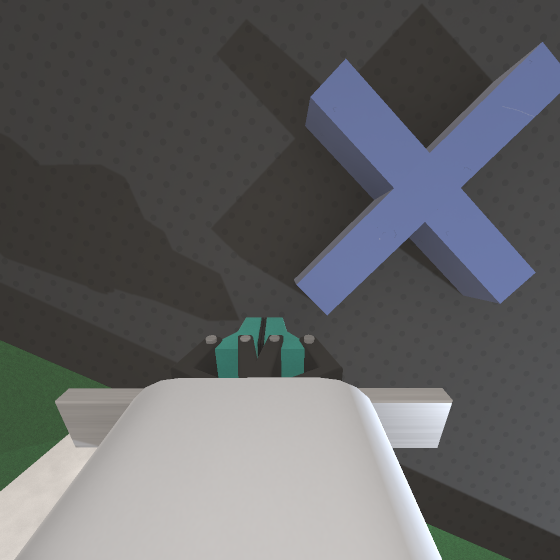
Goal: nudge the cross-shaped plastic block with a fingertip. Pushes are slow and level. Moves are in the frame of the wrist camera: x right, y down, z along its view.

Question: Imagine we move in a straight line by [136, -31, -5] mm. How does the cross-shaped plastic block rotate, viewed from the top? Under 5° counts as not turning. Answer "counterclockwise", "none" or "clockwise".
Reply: counterclockwise

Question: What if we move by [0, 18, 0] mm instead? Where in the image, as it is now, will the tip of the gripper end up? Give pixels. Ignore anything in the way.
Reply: [264, 367]

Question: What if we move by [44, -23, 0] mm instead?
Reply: [343, 293]

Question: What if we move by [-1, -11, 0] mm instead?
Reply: [263, 315]

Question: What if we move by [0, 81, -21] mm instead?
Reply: [261, 522]
